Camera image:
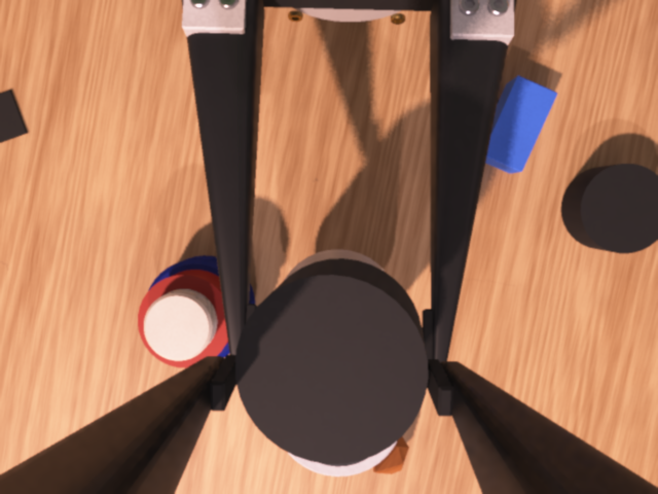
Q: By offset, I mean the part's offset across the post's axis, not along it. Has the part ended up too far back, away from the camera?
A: No
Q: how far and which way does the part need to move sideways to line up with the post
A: 0.7 mm left
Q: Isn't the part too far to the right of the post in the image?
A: Yes
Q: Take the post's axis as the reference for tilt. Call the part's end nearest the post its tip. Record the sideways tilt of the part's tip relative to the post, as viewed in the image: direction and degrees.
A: Right, 5°
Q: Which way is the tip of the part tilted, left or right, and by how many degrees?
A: Right, 5 degrees
